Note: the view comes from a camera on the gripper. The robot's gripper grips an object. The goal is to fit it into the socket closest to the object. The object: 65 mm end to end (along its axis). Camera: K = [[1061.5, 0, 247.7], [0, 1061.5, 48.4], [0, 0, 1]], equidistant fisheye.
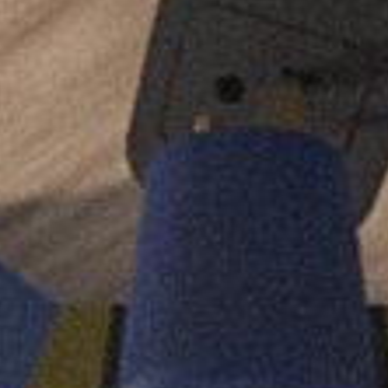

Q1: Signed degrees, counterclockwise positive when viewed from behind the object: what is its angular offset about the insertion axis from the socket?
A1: +14
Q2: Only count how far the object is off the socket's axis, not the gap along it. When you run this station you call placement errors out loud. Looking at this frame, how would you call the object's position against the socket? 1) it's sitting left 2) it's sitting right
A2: 1
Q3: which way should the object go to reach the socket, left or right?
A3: right
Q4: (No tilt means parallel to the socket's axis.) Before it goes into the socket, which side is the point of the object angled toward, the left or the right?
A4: It's angled toward the left.
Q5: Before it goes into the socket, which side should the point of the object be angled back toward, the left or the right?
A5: It should be angled back toward the right.
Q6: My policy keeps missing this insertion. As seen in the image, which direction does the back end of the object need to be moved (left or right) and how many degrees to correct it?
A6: Left, 9 degrees
